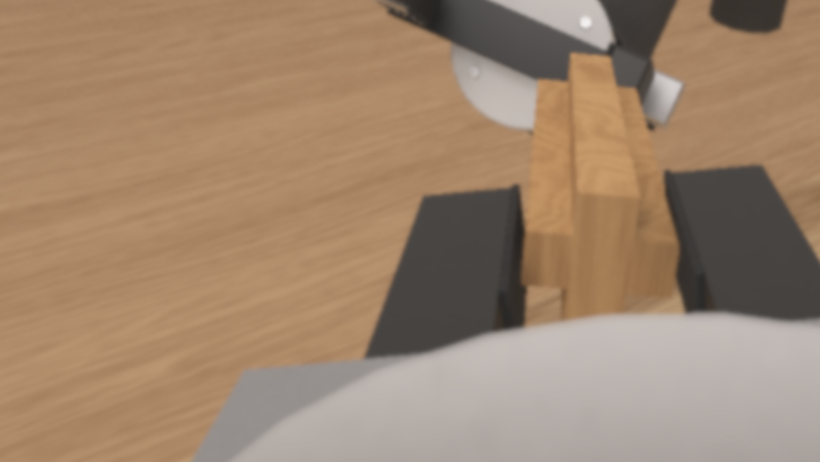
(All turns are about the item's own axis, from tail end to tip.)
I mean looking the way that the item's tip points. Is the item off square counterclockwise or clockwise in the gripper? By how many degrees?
clockwise, 11°
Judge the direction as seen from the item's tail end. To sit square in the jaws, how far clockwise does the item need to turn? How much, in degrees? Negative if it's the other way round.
-11
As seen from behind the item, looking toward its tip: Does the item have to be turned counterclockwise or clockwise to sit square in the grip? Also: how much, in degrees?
counterclockwise, 11°
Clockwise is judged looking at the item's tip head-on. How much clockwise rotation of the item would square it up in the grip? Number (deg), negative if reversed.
11
